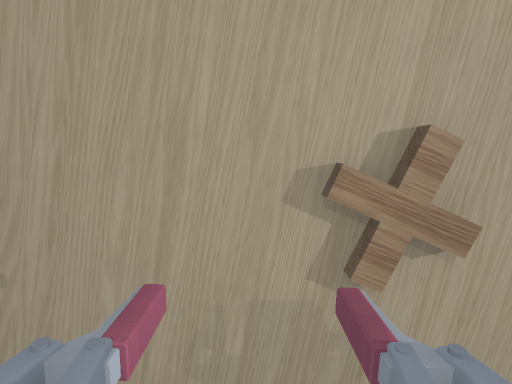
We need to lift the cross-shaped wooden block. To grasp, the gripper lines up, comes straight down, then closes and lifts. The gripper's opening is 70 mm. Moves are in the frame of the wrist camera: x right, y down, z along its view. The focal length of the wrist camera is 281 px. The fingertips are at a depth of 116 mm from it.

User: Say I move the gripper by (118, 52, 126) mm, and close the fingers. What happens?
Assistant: The fingers miss it, and close on air.

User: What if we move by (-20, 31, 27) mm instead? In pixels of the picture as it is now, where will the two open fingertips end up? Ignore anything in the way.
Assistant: (144, 338) and (281, 340)

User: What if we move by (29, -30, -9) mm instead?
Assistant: (235, 229) and (417, 232)

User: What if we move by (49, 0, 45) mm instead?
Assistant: (277, 268) and (399, 270)

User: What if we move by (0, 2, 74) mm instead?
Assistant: (201, 260) and (304, 262)

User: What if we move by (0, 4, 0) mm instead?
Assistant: (166, 308) and (335, 310)

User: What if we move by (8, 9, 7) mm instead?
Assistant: (189, 312) and (348, 315)

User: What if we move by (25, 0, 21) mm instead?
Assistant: (231, 281) and (374, 284)

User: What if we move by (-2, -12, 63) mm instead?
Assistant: (194, 241) and (304, 243)
